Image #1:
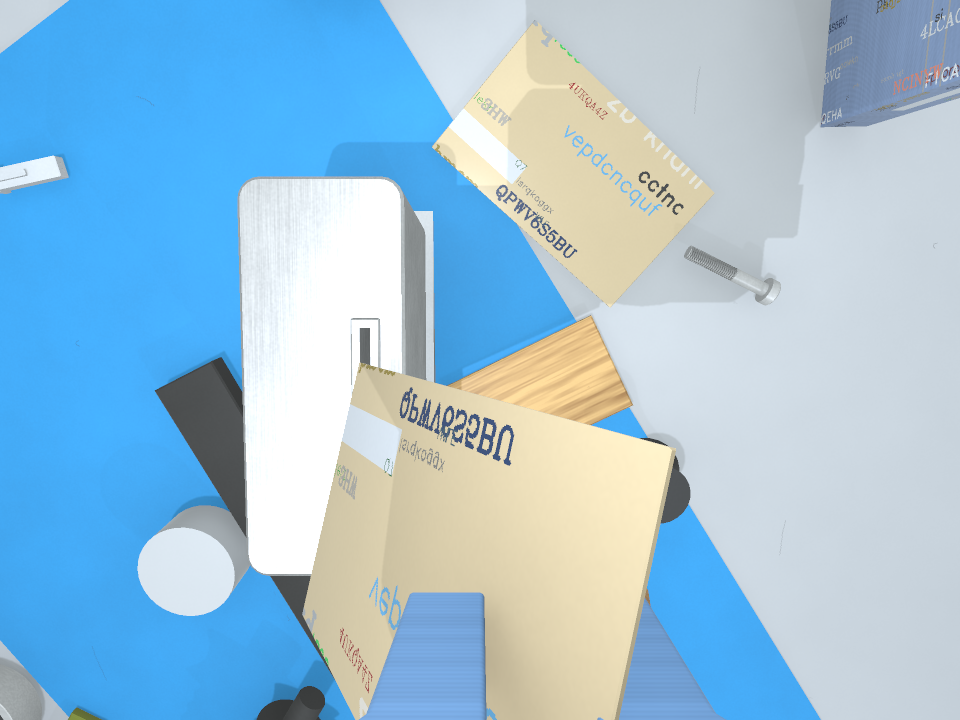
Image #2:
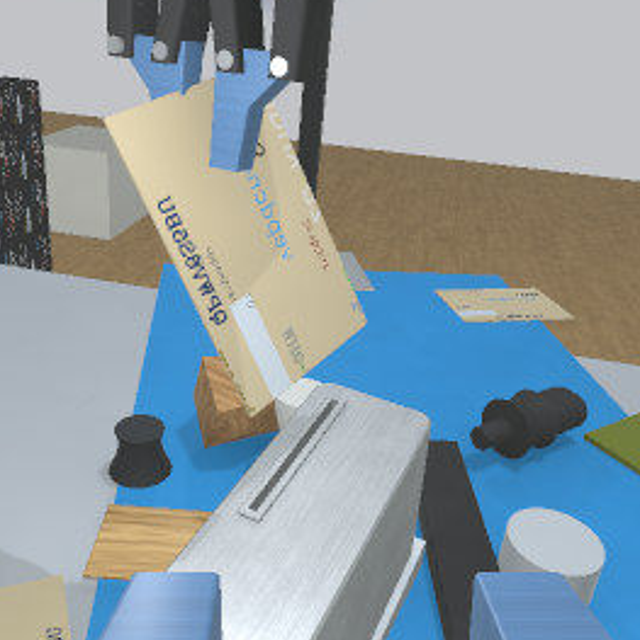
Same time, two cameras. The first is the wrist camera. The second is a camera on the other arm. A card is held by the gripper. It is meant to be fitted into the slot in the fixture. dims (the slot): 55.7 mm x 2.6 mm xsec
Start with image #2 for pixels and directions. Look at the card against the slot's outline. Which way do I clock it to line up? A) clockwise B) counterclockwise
B
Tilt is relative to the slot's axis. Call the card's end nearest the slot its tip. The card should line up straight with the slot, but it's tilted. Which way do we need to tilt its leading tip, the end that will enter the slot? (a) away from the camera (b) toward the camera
a
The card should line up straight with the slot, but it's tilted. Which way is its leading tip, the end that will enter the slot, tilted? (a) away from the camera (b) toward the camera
b
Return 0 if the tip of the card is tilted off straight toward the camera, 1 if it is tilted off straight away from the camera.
0
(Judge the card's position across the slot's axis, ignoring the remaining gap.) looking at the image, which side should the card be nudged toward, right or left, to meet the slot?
left
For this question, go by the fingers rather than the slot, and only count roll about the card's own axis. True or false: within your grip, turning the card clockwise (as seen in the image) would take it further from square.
True
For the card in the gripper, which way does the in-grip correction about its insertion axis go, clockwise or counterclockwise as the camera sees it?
counterclockwise
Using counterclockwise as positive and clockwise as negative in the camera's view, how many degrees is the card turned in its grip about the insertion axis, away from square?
-14°
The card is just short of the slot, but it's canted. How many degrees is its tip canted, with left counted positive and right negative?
-25°
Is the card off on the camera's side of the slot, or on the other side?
the other side
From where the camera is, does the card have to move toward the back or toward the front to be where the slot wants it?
front
